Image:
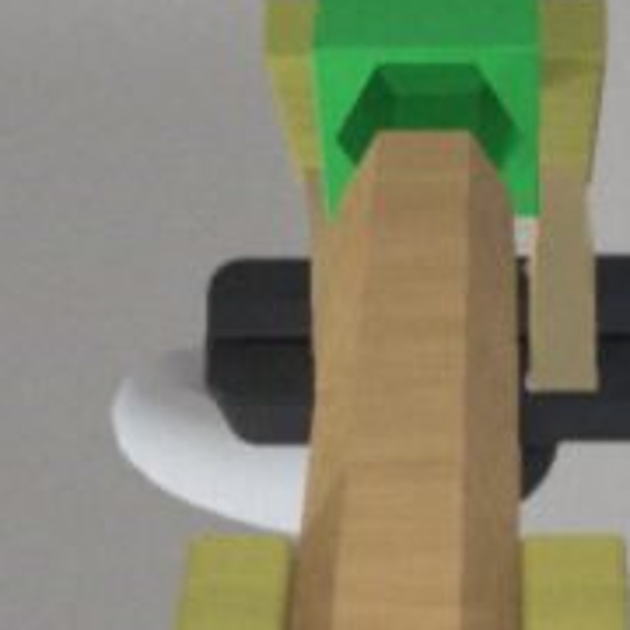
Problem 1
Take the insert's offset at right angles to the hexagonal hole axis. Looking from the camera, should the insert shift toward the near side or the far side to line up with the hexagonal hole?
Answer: Near side
